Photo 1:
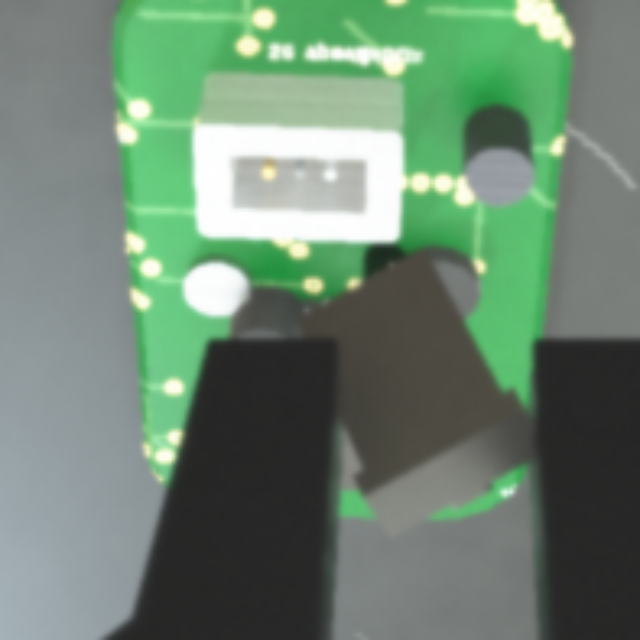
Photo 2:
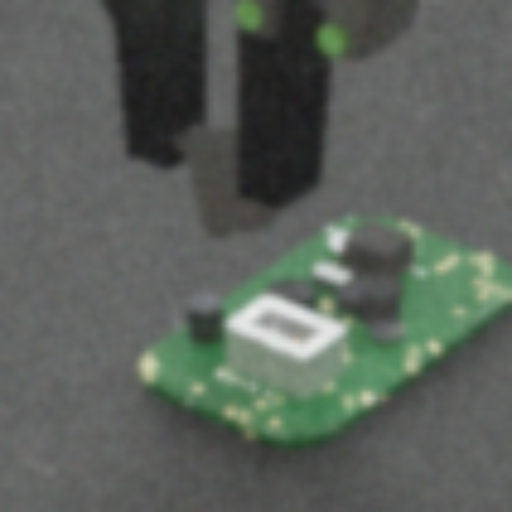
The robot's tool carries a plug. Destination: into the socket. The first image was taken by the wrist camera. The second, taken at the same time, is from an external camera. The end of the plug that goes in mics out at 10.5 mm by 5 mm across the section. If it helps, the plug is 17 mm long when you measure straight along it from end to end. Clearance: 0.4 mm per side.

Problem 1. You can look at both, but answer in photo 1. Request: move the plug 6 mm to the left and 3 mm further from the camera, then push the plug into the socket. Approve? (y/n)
No. Swing the plug's back end 21° to the left and 3° nearer to the camera, pivoting on its leading end. Twist it 24° clockwise, as seen from its back end. Then make that move, and slide it straight in.
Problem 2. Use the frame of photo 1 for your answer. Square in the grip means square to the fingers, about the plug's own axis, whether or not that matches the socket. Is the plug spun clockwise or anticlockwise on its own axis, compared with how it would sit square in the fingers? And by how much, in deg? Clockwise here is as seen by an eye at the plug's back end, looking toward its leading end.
20° anticlockwise
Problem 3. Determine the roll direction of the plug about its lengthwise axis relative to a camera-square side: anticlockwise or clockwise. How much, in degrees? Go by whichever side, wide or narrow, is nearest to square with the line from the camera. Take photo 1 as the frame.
3° anticlockwise
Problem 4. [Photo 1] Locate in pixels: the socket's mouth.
(298, 185)
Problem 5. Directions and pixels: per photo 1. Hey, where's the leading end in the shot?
(370, 299)
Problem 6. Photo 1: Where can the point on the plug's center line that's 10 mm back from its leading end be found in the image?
(419, 397)
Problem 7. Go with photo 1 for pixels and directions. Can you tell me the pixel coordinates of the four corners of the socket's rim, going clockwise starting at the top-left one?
(227, 153), (369, 158), (367, 215), (229, 211)
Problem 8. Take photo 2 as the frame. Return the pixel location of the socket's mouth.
(285, 326)
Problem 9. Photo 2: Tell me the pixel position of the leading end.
(243, 229)
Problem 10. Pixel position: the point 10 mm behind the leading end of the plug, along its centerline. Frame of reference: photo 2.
(227, 169)
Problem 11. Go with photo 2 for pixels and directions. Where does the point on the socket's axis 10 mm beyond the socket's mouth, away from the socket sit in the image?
(284, 272)
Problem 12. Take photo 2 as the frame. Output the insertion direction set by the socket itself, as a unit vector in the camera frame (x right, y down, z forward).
[0.02, 0.82, 0.58]
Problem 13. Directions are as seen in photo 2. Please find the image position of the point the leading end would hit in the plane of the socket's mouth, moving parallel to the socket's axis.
(245, 320)
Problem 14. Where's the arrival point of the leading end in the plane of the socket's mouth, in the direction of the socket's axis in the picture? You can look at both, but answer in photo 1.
(376, 163)
